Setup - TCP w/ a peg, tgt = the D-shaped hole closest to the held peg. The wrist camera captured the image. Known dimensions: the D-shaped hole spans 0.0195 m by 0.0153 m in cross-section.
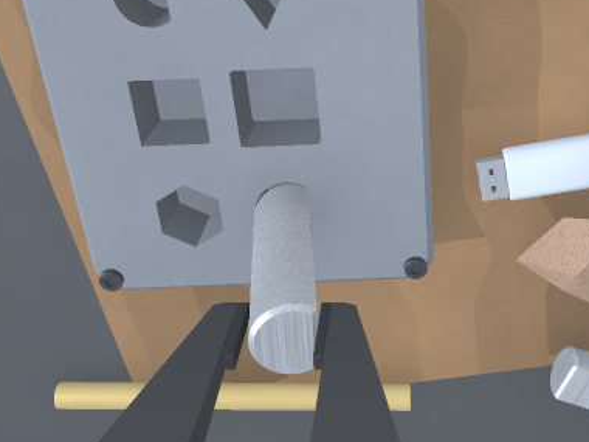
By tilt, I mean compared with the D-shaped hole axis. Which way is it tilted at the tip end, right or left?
left

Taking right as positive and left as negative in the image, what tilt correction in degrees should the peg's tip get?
8°

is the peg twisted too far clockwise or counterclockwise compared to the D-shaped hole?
clockwise

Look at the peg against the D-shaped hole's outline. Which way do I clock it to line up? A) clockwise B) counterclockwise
B

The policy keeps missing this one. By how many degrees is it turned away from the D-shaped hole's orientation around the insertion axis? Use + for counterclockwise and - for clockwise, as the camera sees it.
-3°

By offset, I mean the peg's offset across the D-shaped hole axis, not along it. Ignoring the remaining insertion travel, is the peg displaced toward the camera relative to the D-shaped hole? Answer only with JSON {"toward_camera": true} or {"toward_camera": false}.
{"toward_camera": true}

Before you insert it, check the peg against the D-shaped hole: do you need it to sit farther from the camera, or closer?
Farther

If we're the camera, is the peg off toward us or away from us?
toward us
